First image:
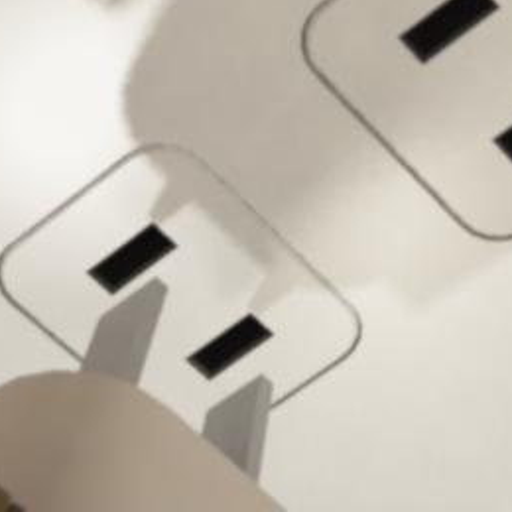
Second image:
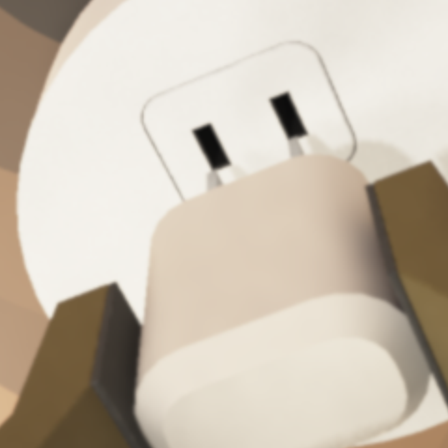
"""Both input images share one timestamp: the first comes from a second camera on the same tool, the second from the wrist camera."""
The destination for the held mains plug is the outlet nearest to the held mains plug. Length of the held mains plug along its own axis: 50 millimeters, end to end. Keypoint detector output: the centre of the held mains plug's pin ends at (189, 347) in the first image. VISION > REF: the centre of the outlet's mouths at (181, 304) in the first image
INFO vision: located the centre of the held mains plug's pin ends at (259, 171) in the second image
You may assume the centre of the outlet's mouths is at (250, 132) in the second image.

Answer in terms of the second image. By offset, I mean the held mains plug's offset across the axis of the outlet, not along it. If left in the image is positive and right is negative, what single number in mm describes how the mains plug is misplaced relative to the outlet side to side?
-1.0 mm
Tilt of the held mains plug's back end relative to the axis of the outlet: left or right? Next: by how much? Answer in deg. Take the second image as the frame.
0°
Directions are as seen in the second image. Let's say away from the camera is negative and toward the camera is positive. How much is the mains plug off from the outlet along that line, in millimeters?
-2.5 mm
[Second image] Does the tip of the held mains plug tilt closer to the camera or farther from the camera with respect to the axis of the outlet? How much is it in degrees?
1° farther
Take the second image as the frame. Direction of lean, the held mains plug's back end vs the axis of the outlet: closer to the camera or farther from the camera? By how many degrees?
1° closer
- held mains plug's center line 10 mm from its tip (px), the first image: (163, 444)
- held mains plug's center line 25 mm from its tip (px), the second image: (269, 268)
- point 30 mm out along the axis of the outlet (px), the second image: (259, 244)
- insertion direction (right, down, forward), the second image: [-0.03, -0.43, 0.90]
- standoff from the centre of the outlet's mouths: 7.5 mm
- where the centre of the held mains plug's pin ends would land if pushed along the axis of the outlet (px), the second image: (257, 146)
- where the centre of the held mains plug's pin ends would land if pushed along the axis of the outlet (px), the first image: (203, 287)
